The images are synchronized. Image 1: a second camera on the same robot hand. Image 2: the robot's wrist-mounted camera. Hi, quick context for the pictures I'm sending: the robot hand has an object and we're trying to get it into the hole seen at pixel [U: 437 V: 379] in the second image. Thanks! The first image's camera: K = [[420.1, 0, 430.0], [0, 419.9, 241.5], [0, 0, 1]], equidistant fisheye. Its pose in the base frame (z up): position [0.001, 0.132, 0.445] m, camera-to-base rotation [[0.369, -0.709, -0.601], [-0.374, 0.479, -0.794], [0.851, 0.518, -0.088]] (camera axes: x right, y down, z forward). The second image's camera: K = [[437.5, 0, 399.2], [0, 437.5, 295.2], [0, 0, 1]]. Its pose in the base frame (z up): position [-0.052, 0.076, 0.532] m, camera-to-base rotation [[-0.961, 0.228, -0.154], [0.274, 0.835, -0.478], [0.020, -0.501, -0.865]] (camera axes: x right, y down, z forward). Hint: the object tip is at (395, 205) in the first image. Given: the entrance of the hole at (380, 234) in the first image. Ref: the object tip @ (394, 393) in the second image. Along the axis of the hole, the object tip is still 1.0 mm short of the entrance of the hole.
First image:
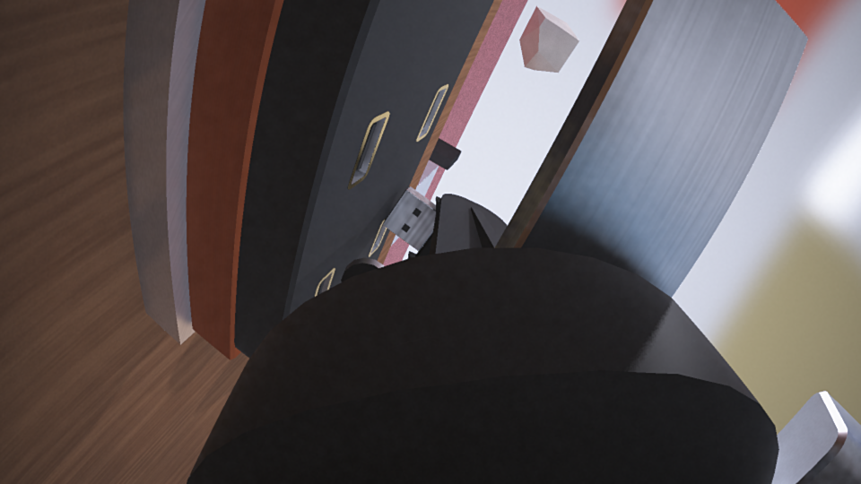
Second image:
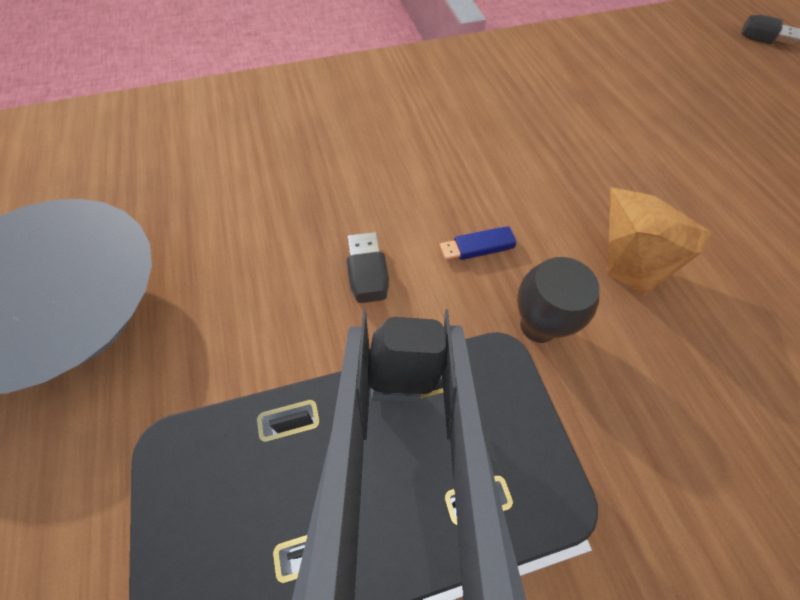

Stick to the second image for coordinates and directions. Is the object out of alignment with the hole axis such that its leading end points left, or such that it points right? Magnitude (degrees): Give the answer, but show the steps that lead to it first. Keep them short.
Leading end at (394, 393)
30 mm back along its center line: (414, 335)
If it were straight, that would be at (396, 347)
The difference has a component of 15.8 px right
At about 5.02 px/mm, that's 15.8 / 5.02 = 3.1 mm
Its back end leans asin(3.1 / 30) = 6° that way, so its leading end points left
So: Left, 6°
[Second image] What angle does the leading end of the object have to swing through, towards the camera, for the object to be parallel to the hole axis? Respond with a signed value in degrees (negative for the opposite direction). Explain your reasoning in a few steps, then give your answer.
Leading end at (394, 393)
30 mm back along its center line: (414, 335)
If it were straight, that would be at (396, 347)
The difference has a component of 15.4 px farther from the camera
At about 4.61 px/mm, that's 15.4 / 4.61 = 3.3 mm
Its back end leans asin(3.3 / 30) = 6° that way, so its leading end points closer to the camera
So: -6
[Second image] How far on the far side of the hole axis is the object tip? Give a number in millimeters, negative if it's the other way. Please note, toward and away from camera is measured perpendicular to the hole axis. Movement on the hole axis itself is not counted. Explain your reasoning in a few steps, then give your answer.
The second image: leading end at (394, 393), hole at (437, 379)
The first image: leading end at (395, 205), hole at (380, 234)
Let g be the gap along the axis, d the offset away from the second image's camera, and s the offset to the right in the second image
s ≈ -10.5 mm
In the second image it looks -6.6 mm out along the axis: 0.34 g + 0.93 d + 0.12 s = -6.6
In the first image it looks -0.7 mm out along the axis: 0.98 g + 0.19 d + 0.05 s = -0.7
Solving: g = 1.0 mm, d = -6.1 mm
So: -6.1
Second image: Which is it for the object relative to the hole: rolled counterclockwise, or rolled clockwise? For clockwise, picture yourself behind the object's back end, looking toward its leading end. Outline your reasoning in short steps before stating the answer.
Across its leading end, its midline runs from (371, 392) to (417, 394)
Matched to the hole, that would run from (372, 398) to (416, 388)
So it's rolled about 16° clockwise
So: Clockwise
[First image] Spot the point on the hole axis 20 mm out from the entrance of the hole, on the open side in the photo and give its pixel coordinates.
(440, 271)
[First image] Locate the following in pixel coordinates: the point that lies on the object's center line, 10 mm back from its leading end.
(426, 227)
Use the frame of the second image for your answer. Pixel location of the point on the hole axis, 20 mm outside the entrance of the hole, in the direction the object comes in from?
(446, 349)
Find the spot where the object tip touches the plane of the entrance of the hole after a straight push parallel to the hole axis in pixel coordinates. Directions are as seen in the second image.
(394, 395)
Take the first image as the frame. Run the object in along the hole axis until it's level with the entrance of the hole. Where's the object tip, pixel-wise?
(392, 203)
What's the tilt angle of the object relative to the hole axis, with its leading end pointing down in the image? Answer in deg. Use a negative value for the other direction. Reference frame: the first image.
-5
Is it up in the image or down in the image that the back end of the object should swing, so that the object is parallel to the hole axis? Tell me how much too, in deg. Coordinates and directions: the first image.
Up, 5°
